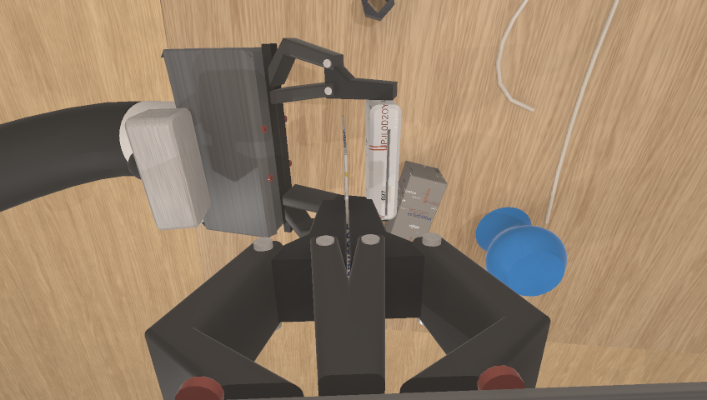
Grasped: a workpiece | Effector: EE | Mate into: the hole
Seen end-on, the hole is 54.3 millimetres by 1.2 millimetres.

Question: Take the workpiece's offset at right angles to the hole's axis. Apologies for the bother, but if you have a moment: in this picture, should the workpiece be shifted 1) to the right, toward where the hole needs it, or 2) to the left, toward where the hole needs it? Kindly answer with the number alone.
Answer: 1
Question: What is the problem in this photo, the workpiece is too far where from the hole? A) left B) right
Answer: A
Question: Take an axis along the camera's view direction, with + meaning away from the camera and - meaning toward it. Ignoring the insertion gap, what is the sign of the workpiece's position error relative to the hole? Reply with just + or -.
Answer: -
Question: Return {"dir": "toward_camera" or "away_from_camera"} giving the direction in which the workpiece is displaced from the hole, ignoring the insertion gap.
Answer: {"dir": "toward_camera"}
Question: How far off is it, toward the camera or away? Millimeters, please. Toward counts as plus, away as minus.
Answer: +13.1 mm
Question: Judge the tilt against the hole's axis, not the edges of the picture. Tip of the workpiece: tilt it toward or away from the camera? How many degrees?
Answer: Toward, 3°
